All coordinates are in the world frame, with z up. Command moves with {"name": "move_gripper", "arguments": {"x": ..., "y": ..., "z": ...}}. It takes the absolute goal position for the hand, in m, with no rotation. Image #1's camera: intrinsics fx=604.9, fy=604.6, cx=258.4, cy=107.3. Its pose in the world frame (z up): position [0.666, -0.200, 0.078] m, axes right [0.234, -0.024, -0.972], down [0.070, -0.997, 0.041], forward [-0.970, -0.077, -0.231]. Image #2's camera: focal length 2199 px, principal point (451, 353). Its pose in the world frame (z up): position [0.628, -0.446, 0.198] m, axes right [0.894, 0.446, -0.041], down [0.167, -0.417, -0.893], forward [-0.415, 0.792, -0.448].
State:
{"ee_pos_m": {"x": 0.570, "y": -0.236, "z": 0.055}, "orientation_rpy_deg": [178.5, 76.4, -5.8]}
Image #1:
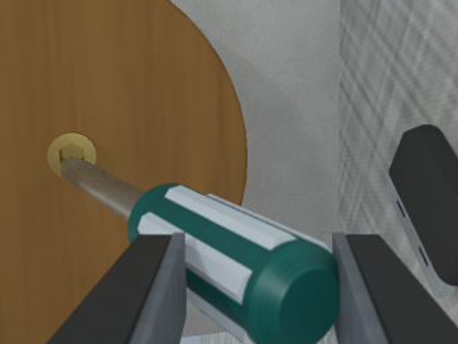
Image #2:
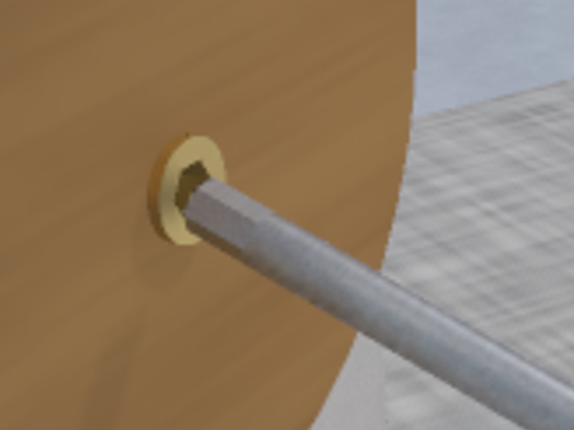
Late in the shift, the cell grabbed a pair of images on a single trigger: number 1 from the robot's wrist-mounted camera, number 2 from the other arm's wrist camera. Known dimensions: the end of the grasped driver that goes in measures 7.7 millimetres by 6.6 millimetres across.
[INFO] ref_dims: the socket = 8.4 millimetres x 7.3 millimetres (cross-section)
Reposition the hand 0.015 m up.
{"name": "move_gripper", "arguments": {"x": 0.570, "y": -0.236, "z": 0.070}}

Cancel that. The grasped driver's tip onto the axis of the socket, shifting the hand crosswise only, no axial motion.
{"name": "move_gripper", "arguments": {"x": 0.570, "y": -0.233, "z": 0.055}}
